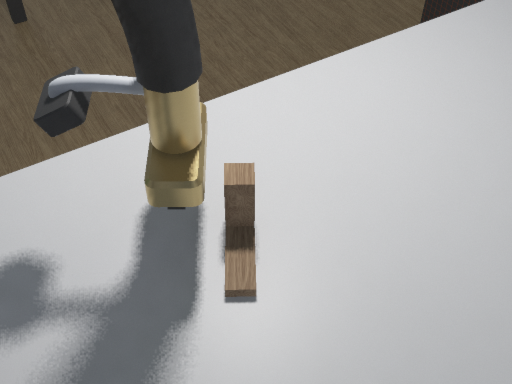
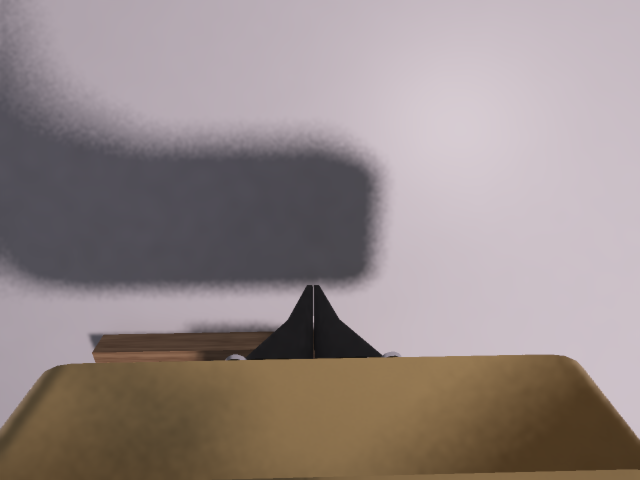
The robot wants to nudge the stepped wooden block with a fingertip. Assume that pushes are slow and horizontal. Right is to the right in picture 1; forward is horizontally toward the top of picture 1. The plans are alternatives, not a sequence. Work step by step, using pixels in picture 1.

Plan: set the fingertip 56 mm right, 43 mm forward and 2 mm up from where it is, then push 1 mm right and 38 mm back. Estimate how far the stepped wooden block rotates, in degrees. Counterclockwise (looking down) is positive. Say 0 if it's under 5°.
Center of mass: (239, 216)
Path: (240, 168) to (240, 195)
Looking along the push, its line passes 1 mm left of the center of mass.
That leaves almost no lever to turn it.
Answer: 0

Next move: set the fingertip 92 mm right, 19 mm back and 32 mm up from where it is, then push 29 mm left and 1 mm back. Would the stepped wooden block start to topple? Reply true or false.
Center of mass: (239, 216)
Path: (276, 193) to (246, 193)
The push is 61 mm up, and the edge of the base is 15 mm past the center of mass.
Tipping takes table friction over about 0.2, and most tables have more.
Answer: true

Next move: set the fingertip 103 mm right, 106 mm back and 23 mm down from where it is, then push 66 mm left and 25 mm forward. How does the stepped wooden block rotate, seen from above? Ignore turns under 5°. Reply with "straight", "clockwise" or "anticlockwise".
Center of mass: (239, 216)
Path: (288, 303) to (218, 280)
Looking along the push, its line passes 64 mm left of the center of mass.
Pushing on the left turns it clockwise.
Answer: clockwise

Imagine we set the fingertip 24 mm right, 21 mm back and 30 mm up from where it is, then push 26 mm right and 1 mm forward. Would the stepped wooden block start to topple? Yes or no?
Center of mass: (239, 216)
Path: (204, 195) to (232, 195)
The push is 59 mm up, and the edge of the base is 15 mm past the center of mass.
Tipping takes table friction over about 0.3, and most tables have more.
Answer: Yes

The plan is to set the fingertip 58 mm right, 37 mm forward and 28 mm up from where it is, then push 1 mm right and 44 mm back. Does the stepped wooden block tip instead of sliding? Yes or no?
Center of mass: (239, 216)
Path: (242, 155) to (242, 186)
The push is 57 mm up, and the edge of the base is 75 mm past the center of mass.
Tipping takes table friction over about 1.3, and most tables have less.
Answer: No
